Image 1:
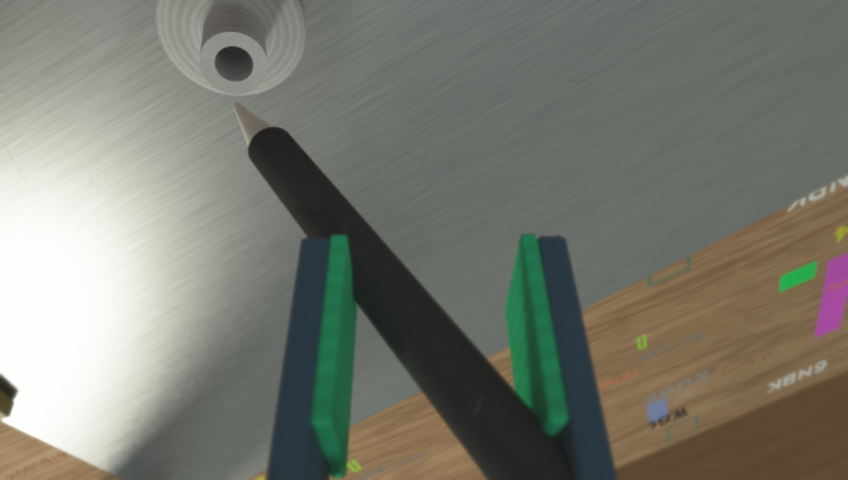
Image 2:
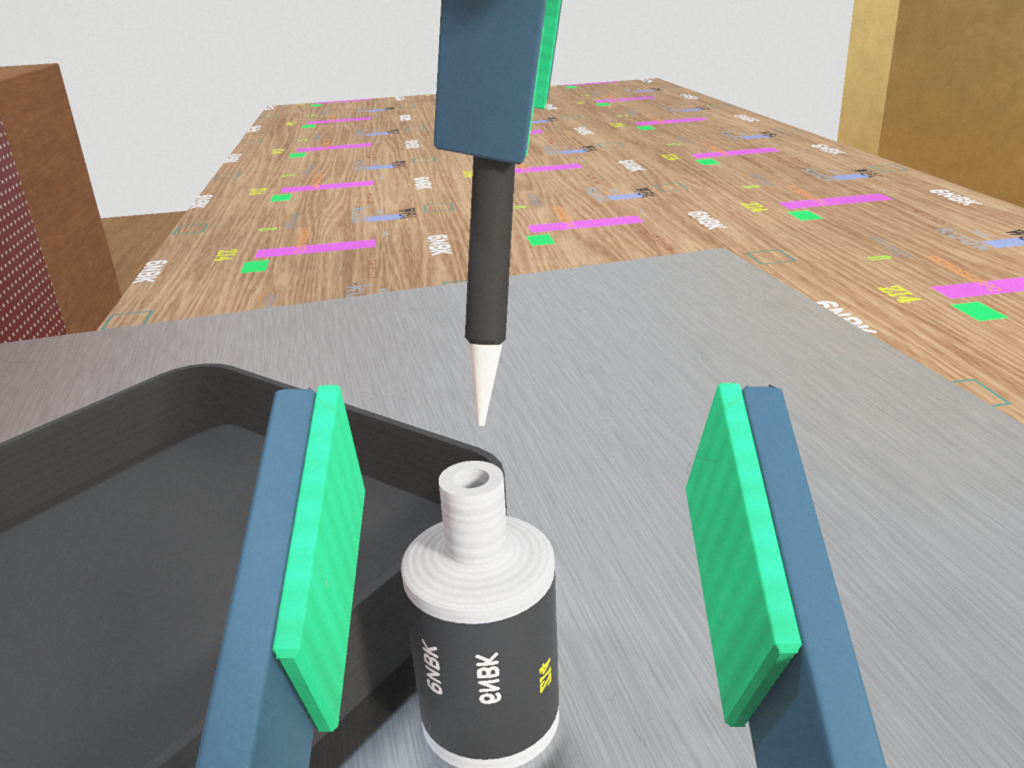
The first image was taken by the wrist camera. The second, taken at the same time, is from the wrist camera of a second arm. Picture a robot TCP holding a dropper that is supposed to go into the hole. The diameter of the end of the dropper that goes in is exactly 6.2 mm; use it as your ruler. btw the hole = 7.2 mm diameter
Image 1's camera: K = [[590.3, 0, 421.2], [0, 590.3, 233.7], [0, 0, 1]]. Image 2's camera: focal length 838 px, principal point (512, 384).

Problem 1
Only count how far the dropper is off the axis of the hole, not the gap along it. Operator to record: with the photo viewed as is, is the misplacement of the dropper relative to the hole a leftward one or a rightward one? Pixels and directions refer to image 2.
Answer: Rightward
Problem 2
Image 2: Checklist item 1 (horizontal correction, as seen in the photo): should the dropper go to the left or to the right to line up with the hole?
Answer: Left
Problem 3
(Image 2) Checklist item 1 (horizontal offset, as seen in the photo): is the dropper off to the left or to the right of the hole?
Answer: Right
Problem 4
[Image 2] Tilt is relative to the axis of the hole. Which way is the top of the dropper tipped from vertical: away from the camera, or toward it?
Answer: away
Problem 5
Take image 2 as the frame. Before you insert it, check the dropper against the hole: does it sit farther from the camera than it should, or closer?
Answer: Closer
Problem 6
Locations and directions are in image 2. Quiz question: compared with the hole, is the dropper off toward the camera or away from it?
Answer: Toward it
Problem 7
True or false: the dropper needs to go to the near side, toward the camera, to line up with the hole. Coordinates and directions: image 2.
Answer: False
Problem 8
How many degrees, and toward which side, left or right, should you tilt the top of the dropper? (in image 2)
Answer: 7 degrees, left
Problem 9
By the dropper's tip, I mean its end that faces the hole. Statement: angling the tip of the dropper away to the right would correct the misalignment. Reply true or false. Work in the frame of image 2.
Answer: true
